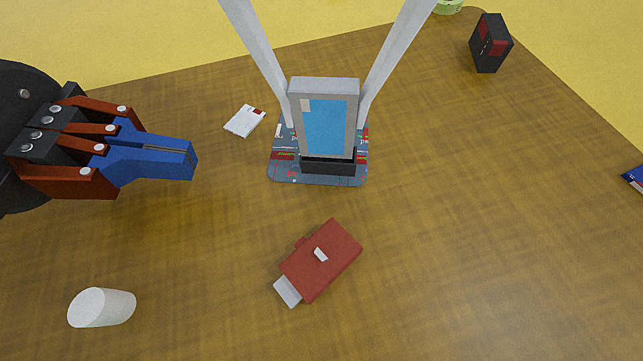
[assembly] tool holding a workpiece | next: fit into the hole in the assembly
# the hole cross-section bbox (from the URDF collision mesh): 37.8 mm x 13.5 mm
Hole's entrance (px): [328, 154]
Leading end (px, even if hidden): [327, 151]
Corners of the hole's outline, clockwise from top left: [303, 145], [355, 147], [354, 163], [301, 160]
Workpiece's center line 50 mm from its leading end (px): [324, 98]
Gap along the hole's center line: 2.7 mm
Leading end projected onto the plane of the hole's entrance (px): [327, 153]
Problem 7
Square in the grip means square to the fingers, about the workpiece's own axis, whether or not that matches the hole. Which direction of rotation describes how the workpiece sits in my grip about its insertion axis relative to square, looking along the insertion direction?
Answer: Clockwise
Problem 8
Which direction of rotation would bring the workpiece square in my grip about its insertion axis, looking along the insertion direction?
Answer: Counterclockwise
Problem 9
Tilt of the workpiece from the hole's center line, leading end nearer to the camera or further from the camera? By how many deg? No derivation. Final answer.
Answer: 0 degrees
